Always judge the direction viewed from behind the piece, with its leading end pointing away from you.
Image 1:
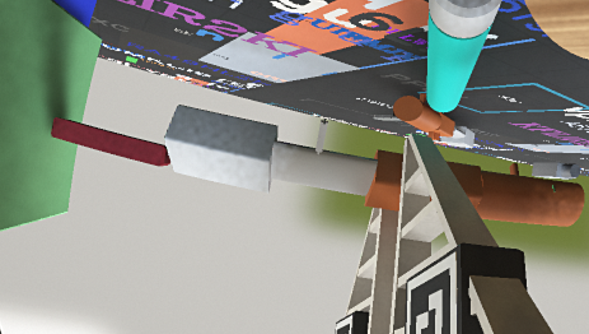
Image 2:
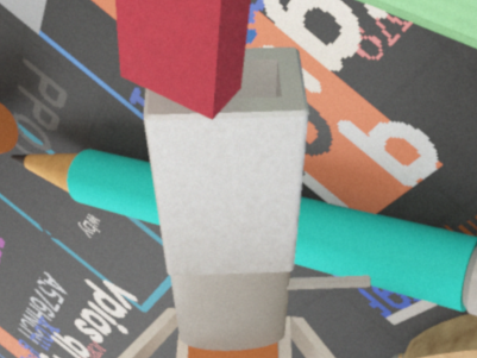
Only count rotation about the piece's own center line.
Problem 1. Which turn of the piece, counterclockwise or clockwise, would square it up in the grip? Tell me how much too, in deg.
4 degrees counterclockwise
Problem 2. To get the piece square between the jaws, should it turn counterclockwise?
yes
